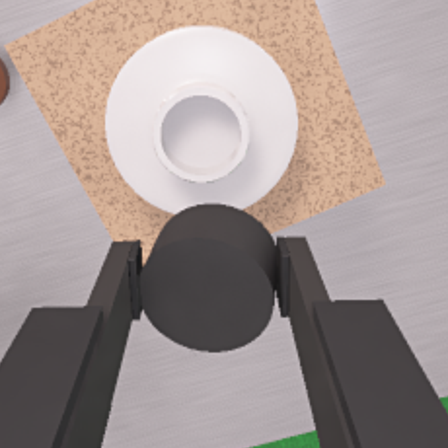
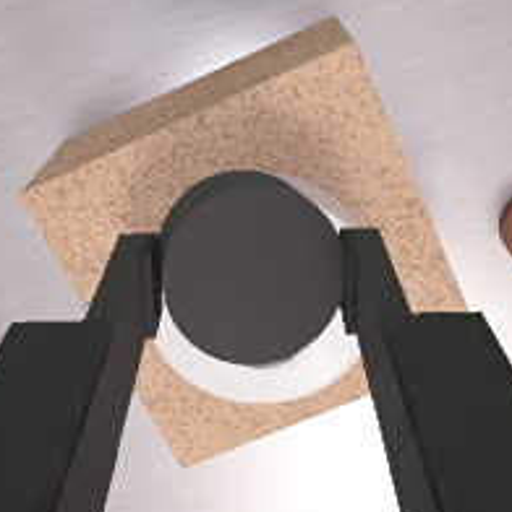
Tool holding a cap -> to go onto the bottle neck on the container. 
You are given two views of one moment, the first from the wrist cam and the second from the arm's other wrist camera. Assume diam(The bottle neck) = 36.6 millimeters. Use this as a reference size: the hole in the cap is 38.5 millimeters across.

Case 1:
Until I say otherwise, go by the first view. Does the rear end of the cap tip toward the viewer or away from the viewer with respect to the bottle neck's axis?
Away

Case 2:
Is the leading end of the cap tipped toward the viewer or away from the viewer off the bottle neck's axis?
Toward

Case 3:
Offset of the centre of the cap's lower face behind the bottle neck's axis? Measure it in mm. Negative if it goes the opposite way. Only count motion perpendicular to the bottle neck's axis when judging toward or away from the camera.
36.6

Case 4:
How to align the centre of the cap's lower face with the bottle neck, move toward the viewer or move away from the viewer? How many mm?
Toward, 36.6 mm

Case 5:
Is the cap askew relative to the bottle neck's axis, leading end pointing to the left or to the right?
Right
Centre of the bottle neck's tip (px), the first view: [200, 136]
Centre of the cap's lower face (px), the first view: [216, 258]
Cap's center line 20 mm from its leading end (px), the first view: [206, 292]
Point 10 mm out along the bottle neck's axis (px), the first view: [200, 142]
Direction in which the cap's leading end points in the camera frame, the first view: [0.16, -0.46, 0.87]
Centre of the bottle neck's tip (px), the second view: [261, 326]
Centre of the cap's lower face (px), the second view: [240, 251]
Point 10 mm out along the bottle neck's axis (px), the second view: [261, 342]
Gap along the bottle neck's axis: 28.7 mm
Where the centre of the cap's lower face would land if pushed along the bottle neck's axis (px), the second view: [242, 213]
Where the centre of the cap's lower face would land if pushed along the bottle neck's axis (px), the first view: [216, 229]
